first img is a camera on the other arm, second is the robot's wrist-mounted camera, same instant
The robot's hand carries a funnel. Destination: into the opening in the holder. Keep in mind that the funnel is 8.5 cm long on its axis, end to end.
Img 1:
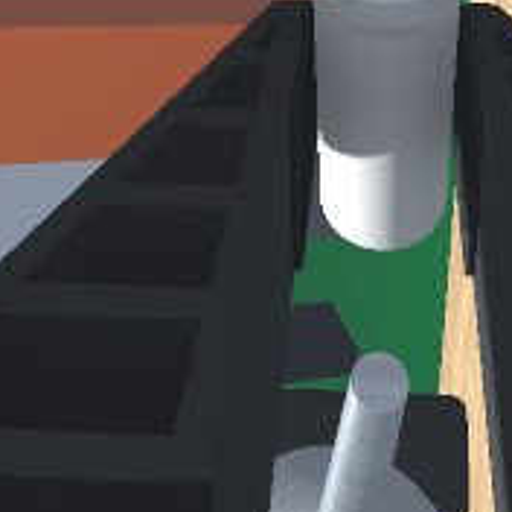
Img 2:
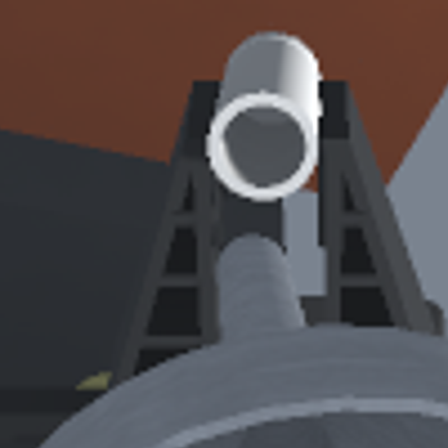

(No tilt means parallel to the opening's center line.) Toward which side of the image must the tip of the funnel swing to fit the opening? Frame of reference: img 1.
Left
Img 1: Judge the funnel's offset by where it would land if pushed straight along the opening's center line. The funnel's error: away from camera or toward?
Toward the camera.
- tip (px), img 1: (380, 381)
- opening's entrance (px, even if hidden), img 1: (383, 192)
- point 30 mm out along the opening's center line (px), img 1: (380, 332)
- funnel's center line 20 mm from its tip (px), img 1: (363, 451)
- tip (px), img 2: (252, 268)
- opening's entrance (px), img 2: (263, 146)
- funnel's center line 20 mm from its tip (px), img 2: (265, 338)
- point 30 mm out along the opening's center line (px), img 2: (253, 221)
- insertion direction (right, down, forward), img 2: [0.01, -0.36, 0.93]
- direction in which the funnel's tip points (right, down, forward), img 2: [-0.10, -0.35, 0.93]
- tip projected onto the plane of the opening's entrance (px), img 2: (264, 174)
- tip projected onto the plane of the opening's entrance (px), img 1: (382, 222)
